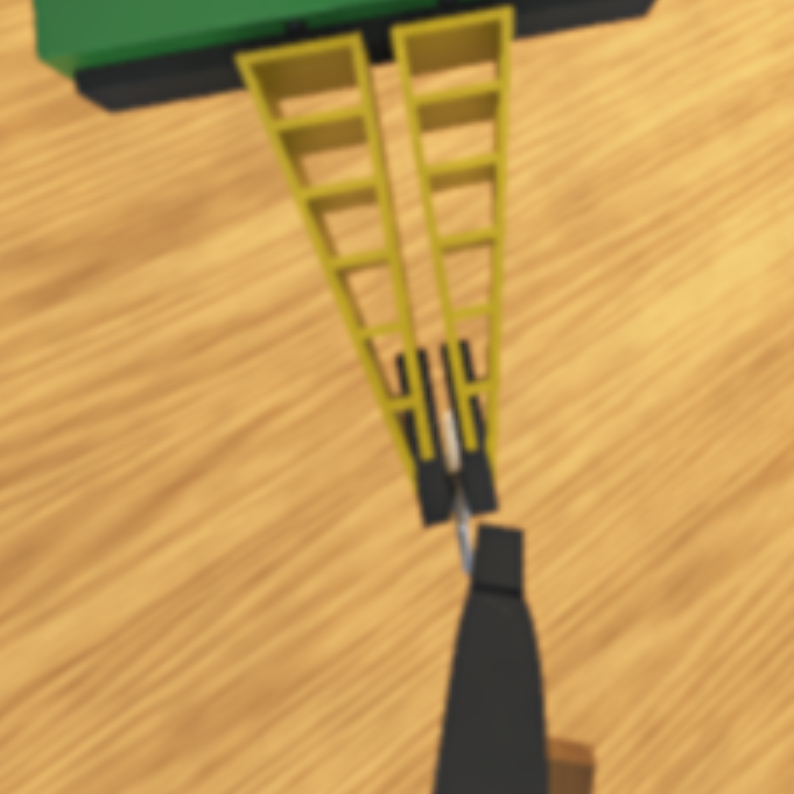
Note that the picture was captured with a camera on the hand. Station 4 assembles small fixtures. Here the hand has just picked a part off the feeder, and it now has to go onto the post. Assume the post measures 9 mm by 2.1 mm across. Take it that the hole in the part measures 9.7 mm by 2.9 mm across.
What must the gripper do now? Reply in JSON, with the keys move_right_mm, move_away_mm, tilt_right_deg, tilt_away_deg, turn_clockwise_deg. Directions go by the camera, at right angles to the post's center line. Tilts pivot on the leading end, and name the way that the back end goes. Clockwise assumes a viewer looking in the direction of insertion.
{"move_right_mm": -4.9, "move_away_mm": -0.8, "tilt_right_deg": 6, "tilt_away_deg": -2, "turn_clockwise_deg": -19}

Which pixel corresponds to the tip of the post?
[464, 550]

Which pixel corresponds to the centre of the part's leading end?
[494, 568]

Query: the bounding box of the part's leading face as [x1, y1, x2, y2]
[464, 520, 524, 616]

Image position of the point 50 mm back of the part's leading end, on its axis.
[486, 751]

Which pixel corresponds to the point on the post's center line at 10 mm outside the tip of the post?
[467, 573]

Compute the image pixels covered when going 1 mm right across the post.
5.4

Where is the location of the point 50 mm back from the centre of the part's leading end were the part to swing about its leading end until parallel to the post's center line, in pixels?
[522, 730]

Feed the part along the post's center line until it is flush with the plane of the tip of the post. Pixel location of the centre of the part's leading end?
[491, 551]
